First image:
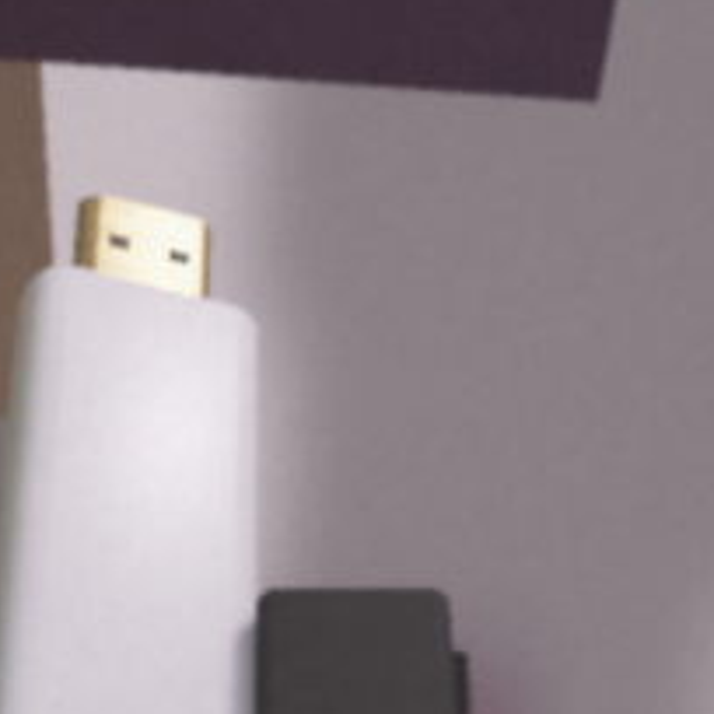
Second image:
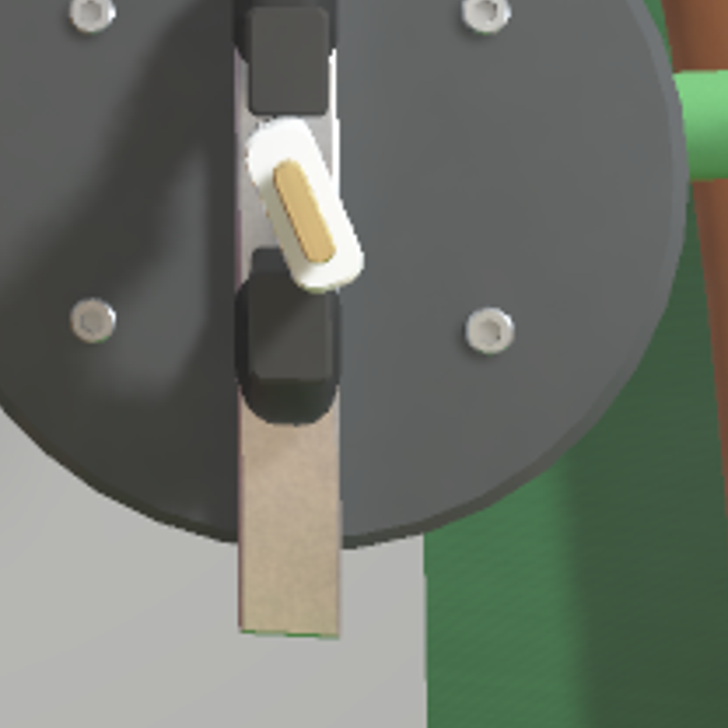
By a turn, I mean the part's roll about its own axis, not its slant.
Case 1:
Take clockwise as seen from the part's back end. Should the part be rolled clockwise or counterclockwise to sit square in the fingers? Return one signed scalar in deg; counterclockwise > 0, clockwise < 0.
22
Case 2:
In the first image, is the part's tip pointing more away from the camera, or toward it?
Away
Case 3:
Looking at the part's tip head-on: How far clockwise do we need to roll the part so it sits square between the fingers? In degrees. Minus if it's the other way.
22
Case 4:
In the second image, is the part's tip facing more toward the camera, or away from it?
Toward
